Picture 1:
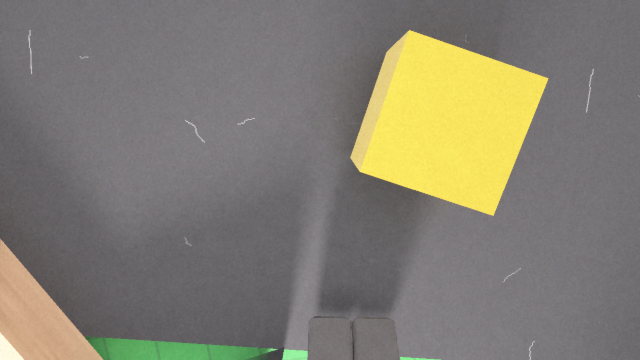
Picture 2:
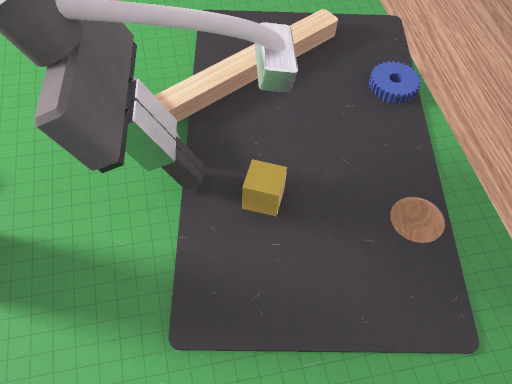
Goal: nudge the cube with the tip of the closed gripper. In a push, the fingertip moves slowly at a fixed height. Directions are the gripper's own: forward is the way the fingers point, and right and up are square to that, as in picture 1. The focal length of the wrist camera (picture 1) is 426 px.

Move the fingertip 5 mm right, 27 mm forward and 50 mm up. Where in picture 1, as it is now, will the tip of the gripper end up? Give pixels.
[373, 147]

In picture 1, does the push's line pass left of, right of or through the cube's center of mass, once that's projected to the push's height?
Left of it

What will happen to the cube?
It slides, and turns clockwise by about 15° (seen from above).

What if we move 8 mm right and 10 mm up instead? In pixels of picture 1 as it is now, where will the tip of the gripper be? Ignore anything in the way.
[378, 312]
